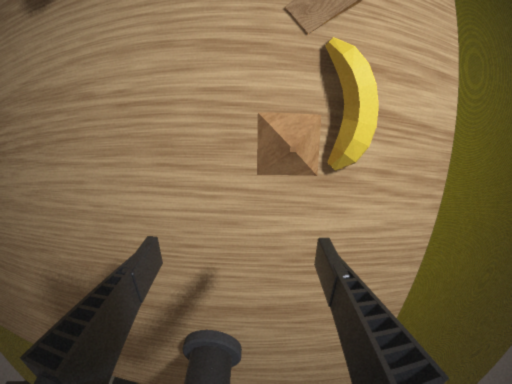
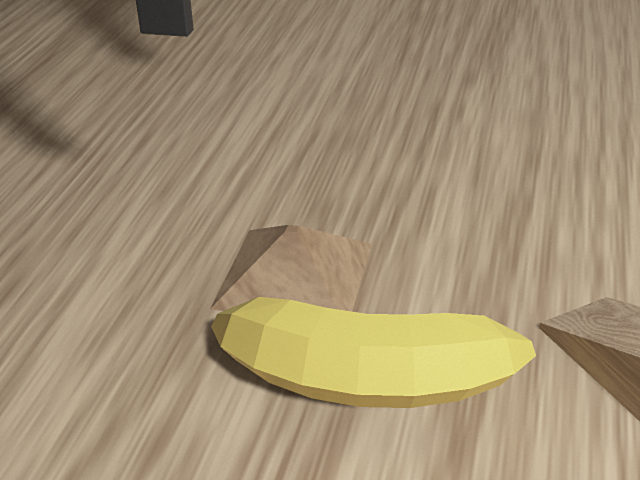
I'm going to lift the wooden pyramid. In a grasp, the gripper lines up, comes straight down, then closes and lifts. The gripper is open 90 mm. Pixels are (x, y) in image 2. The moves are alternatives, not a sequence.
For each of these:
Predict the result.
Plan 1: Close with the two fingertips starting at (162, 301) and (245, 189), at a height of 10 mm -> The fingers miss it, and close on air.
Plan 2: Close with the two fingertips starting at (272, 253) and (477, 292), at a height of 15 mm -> A finger hits the wooden pyramid on the way in.
